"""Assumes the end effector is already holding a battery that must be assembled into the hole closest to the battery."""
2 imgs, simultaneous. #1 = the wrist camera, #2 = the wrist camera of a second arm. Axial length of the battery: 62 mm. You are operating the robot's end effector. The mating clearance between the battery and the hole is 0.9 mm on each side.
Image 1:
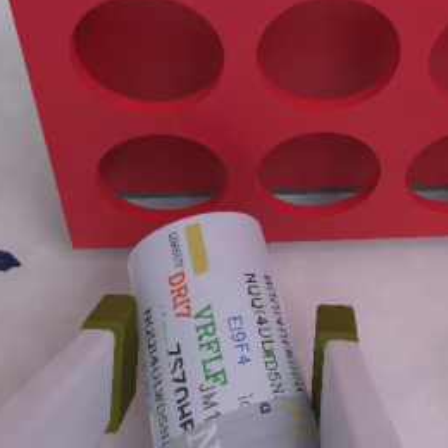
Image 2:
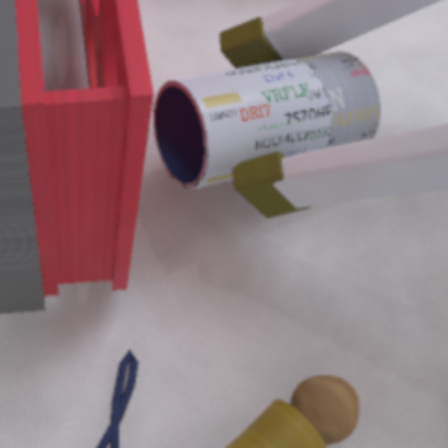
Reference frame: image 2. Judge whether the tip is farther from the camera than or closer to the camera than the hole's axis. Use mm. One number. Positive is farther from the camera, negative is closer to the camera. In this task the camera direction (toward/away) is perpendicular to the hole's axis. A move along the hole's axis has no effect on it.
7.9

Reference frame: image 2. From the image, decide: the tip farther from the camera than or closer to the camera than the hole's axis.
farther

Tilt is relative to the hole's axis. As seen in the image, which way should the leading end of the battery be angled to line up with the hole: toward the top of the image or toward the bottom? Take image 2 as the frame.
top

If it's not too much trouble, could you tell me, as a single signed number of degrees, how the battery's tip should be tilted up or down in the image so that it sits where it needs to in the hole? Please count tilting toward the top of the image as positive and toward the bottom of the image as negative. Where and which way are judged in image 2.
+6°

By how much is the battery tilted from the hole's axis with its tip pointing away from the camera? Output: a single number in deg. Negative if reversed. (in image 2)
-18

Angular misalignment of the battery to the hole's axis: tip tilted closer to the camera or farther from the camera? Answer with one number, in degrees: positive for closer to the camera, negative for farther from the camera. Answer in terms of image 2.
18
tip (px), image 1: [196, 245]
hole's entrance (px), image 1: [163, 180]
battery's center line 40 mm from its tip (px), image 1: [233, 418]
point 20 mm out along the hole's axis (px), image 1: [153, 244]
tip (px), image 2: [178, 135]
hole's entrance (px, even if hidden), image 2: [120, 162]
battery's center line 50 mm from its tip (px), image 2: [316, 107]
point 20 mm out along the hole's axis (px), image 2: [189, 157]
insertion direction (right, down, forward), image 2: [-1.00, 0.08, -0.03]
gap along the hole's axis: 18.5 mm
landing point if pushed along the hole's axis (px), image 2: [116, 140]
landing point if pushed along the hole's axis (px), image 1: [201, 188]
